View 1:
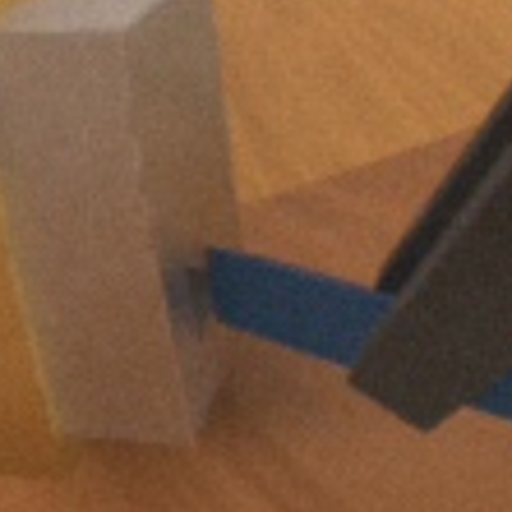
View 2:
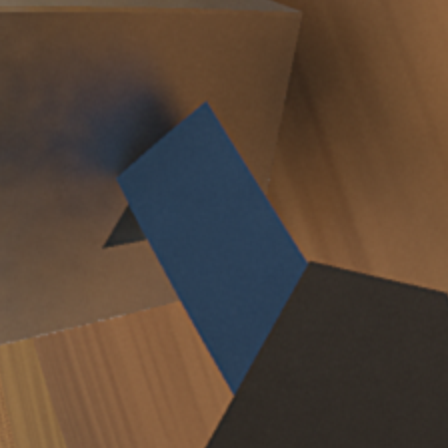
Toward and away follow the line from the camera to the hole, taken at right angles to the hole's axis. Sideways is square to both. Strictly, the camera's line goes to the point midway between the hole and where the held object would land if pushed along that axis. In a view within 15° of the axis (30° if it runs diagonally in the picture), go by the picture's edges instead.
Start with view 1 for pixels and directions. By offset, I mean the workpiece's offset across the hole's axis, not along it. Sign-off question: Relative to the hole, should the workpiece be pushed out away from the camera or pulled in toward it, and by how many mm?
In toward the camera, 7.6 mm

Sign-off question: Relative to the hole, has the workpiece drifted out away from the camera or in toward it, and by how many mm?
Out away from the camera, 7.6 mm

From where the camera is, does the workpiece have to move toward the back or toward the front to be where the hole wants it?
front

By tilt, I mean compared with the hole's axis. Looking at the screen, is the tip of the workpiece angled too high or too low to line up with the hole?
Too high

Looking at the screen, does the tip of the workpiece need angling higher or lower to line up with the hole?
Lower

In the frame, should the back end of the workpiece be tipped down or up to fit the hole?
up

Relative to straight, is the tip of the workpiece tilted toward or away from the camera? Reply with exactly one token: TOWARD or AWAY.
AWAY

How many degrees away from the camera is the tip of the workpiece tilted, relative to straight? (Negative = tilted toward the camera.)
23°

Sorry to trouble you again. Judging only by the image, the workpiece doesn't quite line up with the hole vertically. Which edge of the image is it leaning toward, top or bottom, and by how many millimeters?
Top, 3.8 mm

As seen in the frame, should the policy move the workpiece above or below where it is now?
Below

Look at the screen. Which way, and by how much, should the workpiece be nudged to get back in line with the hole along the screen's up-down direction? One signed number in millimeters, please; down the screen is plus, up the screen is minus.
+3.8 mm
